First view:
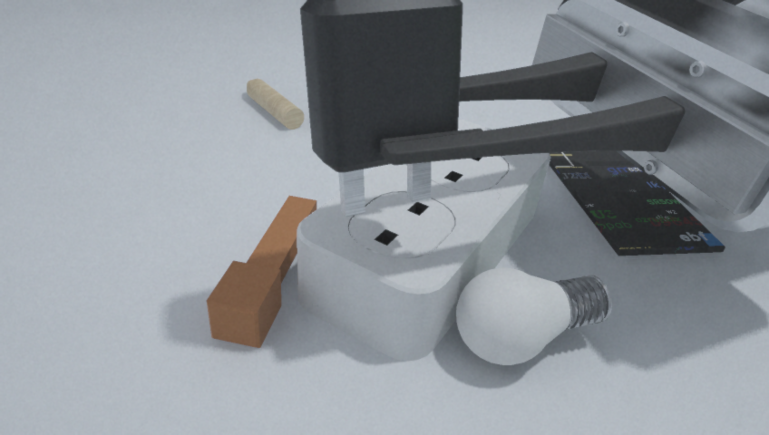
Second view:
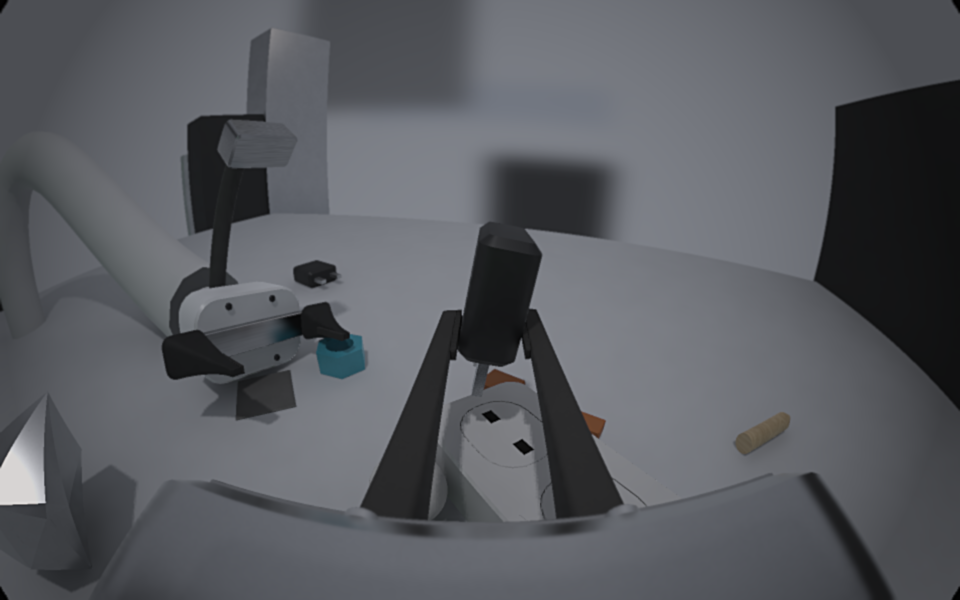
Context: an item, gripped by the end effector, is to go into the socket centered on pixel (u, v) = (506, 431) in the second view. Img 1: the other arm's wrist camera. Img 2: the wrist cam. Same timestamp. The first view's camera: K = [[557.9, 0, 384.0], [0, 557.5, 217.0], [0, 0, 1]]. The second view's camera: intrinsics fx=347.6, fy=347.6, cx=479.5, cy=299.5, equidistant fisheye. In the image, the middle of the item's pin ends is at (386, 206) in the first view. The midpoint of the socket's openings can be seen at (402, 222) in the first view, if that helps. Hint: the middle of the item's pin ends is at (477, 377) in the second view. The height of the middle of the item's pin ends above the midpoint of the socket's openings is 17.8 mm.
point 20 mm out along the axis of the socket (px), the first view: (409, 173)
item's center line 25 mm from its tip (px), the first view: (385, 128)
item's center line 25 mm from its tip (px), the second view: (489, 323)
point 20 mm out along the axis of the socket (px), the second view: (510, 393)
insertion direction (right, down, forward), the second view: [-0.03, 0.92, 0.38]
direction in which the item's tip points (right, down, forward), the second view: [-0.19, 0.92, 0.34]
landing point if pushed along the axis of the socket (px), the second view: (476, 409)
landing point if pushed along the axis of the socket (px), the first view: (382, 251)

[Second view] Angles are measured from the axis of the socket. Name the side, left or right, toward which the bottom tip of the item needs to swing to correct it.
right

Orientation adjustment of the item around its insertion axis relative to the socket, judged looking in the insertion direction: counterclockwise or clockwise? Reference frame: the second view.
counterclockwise

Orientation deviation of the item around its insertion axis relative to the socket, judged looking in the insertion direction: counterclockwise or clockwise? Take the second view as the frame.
clockwise

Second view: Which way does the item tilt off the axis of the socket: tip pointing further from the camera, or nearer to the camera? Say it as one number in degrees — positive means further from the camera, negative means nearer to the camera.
-3

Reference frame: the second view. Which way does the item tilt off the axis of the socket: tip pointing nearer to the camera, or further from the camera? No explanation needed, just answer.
nearer

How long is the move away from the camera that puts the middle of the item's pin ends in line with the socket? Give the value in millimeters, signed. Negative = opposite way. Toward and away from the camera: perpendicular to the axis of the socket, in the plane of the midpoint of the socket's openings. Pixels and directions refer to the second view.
-13

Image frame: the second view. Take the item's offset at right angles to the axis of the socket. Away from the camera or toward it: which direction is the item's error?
Away from the camera.

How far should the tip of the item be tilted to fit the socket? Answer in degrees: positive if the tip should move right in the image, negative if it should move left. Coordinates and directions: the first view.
-6°
